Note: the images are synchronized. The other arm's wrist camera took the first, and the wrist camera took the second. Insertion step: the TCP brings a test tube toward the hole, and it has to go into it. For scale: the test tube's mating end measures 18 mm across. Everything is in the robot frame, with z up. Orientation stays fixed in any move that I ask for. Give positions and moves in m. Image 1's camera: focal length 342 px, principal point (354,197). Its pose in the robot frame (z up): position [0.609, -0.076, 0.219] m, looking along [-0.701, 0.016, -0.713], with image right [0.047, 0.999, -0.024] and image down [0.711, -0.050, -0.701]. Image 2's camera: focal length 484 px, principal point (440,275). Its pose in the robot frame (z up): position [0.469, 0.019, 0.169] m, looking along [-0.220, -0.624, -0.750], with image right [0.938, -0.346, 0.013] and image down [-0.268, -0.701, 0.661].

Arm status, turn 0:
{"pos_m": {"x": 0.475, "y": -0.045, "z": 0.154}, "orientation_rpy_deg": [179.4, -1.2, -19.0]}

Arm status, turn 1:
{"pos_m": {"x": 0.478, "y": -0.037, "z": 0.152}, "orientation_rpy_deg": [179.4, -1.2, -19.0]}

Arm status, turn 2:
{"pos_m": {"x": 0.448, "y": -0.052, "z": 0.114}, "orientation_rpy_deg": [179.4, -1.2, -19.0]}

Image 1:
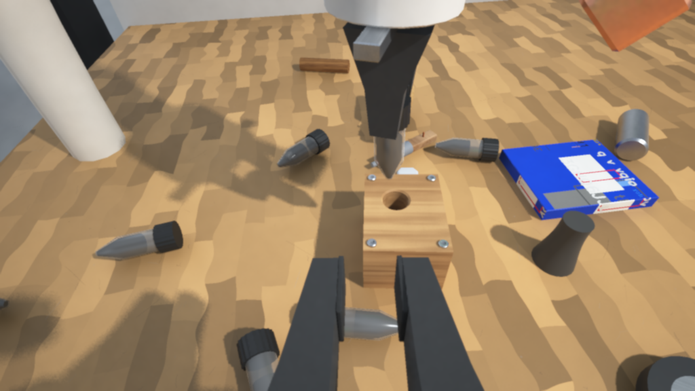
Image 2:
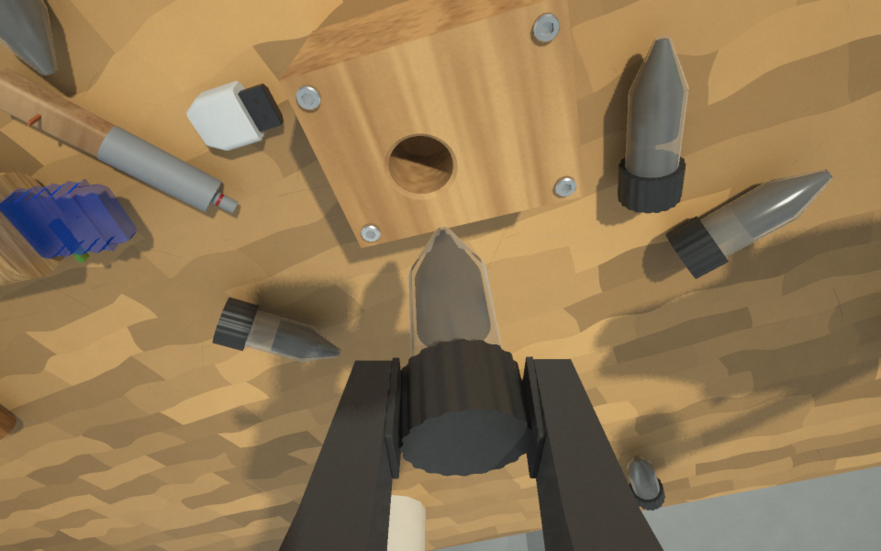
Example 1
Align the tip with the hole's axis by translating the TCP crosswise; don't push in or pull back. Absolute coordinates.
{"x": 0.444, "y": -0.045, "z": 0.114}

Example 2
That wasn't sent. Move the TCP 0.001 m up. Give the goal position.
{"x": 0.448, "y": -0.052, "z": 0.115}

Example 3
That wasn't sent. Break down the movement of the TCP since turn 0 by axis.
{"x": -0.027, "y": -0.007, "z": -0.040}
